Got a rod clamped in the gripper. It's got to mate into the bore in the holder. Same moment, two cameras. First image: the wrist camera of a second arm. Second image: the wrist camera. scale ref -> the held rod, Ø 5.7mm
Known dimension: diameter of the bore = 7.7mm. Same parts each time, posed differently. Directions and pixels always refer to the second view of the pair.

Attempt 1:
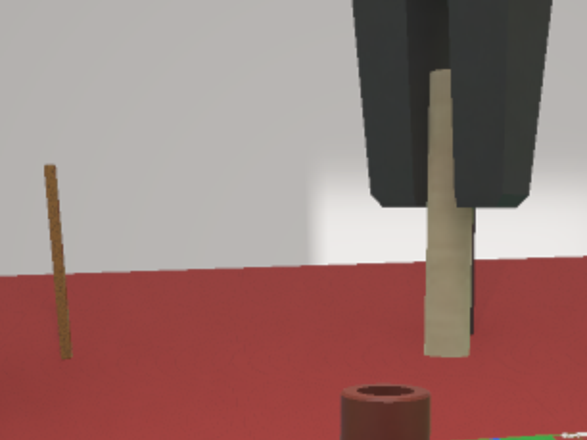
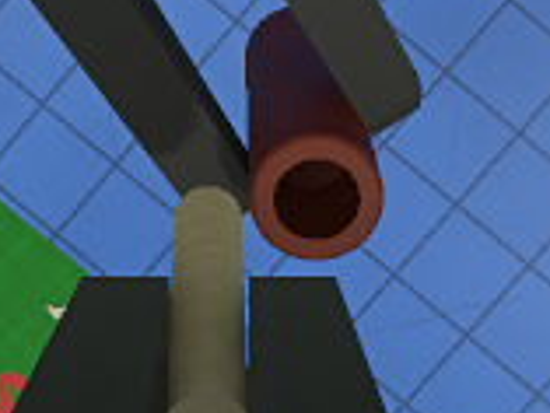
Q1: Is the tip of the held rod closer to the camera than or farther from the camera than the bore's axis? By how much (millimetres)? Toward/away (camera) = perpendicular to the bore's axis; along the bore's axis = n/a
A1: 1.1 mm closer

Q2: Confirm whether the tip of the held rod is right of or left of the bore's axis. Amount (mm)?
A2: 9.5 mm left

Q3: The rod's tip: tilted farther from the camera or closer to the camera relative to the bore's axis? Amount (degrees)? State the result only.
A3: 2° closer

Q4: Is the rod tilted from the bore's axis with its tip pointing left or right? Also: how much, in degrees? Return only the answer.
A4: 1° left

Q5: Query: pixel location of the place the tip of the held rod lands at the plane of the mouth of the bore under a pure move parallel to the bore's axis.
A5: (209, 193)

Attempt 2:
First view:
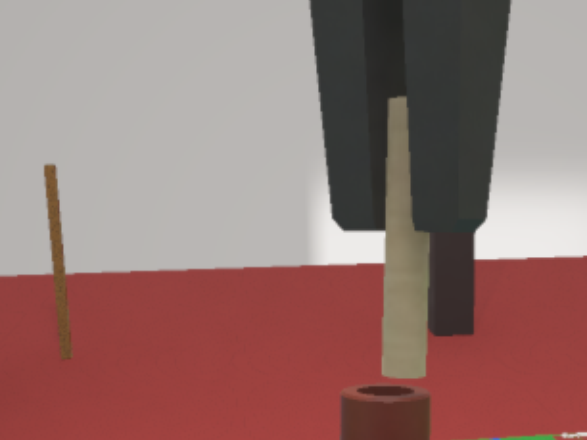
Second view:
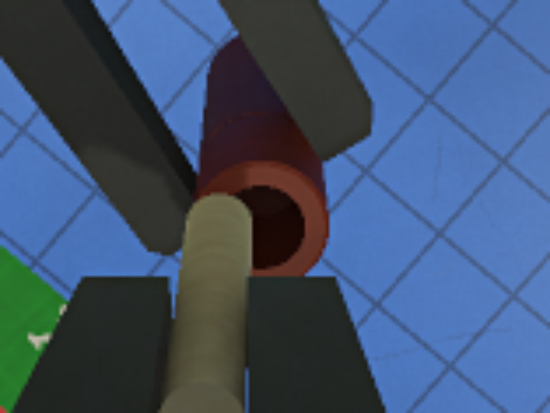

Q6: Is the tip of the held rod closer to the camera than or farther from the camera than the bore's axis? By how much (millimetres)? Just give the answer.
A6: 1.1 mm closer

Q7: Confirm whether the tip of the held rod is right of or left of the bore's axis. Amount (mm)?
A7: 3.6 mm left

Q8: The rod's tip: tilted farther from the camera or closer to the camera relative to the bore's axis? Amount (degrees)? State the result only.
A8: 0°

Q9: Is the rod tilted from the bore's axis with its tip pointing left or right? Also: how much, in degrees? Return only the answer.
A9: 1° right

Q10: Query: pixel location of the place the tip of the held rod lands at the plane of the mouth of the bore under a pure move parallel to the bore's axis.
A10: (220, 214)

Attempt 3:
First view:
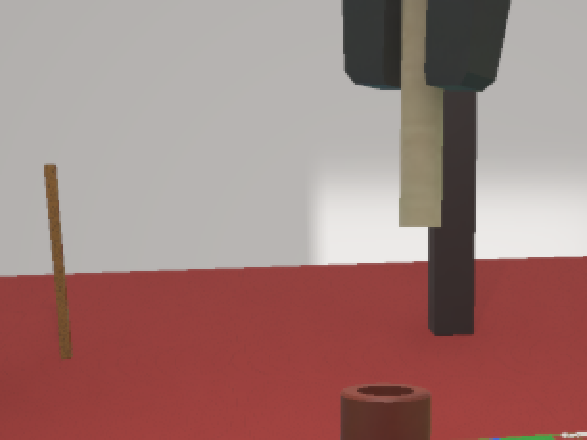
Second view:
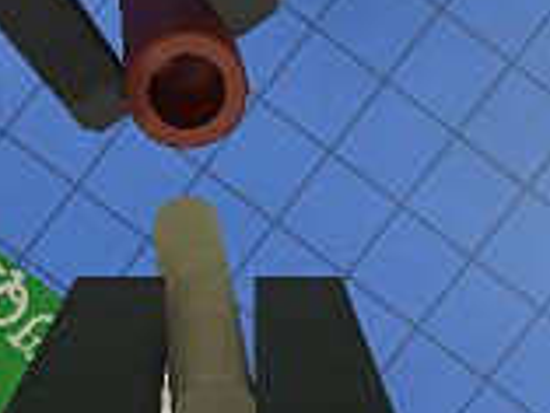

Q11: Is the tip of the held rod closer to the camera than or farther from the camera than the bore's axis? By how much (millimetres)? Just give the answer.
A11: 5.4 mm farther

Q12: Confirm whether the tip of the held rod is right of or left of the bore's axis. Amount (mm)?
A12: 2.1 mm left

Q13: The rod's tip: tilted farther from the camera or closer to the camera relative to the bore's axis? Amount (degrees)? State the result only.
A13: 0°

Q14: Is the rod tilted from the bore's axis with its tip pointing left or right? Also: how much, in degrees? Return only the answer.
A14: 0°

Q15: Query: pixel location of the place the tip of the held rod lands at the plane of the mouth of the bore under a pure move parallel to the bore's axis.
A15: (174, 147)

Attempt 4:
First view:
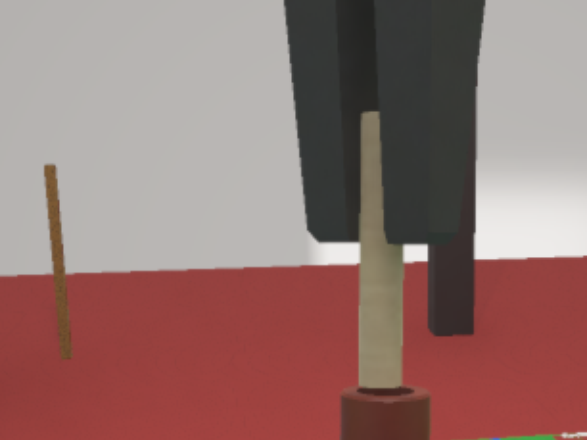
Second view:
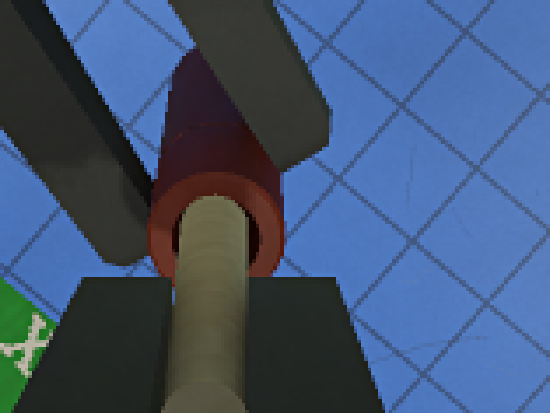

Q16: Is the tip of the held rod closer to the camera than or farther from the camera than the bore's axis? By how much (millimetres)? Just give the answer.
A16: 1.5 mm closer

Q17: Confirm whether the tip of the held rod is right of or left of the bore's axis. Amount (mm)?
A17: 0.2 mm left

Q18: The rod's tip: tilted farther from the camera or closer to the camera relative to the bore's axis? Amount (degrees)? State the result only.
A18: 0°

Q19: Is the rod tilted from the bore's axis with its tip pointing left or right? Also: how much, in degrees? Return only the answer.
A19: 0°

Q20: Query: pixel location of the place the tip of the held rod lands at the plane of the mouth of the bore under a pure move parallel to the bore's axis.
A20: (214, 222)
